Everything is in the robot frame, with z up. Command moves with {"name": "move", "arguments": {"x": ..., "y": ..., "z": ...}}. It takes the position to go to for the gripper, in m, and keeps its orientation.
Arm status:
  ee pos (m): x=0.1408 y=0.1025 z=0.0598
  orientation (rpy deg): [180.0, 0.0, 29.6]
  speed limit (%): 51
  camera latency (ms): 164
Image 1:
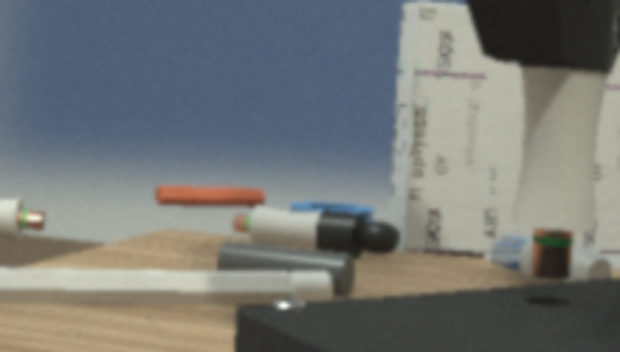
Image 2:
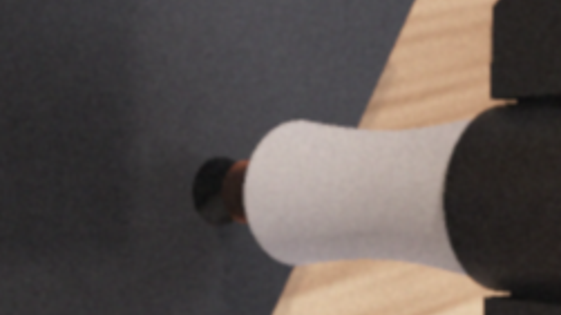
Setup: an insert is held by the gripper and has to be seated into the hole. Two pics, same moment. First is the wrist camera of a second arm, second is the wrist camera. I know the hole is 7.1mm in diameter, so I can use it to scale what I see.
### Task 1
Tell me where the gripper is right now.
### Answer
x=0.1408 y=0.1025 z=0.0598
